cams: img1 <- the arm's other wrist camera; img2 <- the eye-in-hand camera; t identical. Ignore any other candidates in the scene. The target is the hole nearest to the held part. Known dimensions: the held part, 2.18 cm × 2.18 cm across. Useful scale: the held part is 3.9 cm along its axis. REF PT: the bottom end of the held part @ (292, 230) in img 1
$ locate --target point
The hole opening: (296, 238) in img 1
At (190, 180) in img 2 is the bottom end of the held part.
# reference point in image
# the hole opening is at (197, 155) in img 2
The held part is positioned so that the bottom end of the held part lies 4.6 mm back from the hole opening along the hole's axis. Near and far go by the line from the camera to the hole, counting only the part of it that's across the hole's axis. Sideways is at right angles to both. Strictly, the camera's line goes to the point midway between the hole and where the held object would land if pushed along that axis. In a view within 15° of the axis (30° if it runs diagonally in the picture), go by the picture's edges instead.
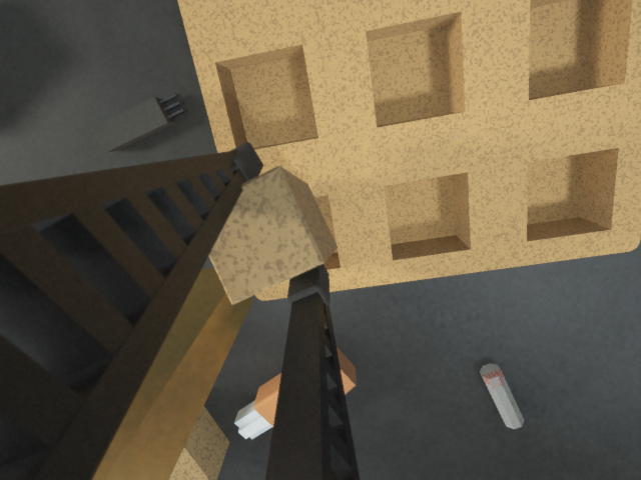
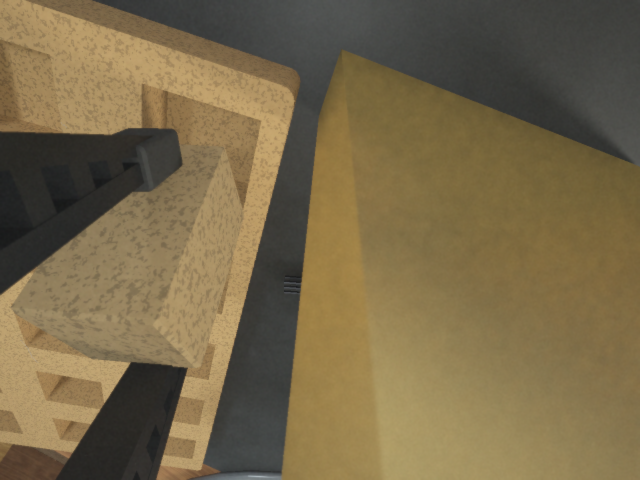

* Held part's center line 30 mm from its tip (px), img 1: (266, 234)
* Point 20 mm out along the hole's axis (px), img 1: (288, 261)
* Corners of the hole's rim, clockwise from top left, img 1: (250, 207), (328, 194), (340, 267), (267, 278)
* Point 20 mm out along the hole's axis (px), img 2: (165, 199)
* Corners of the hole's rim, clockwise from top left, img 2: (141, 83), (261, 120), (242, 212), (142, 186)
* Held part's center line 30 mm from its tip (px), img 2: (139, 295)
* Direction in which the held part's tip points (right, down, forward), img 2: [0.09, -0.80, 0.59]
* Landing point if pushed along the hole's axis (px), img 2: (196, 171)
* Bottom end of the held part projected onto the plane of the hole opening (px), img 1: (294, 226)
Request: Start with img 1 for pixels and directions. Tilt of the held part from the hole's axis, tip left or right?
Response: Right
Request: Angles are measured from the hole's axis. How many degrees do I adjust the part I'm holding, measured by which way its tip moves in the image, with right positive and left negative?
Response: -9°
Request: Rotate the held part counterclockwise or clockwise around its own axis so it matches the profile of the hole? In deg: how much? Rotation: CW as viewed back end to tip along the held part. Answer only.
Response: Clockwise, 17°
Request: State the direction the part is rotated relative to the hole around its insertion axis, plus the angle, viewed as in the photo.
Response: counterclockwise, 17°
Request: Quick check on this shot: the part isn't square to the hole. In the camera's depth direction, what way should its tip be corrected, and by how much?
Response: Toward the camera, 13°
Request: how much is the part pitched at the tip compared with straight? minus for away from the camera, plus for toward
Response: -13°
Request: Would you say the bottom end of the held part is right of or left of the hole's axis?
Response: Left
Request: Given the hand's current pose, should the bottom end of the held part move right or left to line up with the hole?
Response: Right
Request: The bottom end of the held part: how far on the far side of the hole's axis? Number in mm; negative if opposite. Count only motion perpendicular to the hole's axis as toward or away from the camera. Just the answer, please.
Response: -3.6
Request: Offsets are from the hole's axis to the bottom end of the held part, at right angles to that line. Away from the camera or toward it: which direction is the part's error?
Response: Toward the camera.
